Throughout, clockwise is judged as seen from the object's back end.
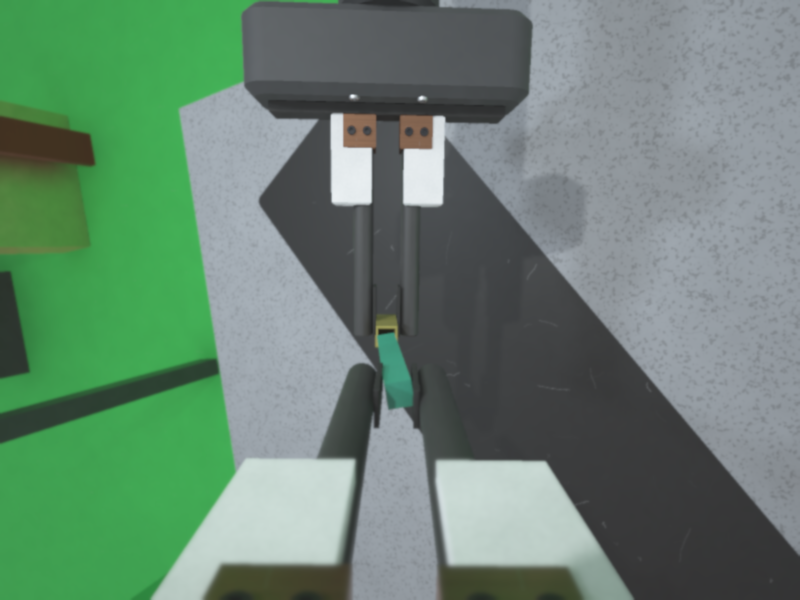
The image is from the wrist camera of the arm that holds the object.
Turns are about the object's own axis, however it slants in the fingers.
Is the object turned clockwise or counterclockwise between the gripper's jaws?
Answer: counterclockwise
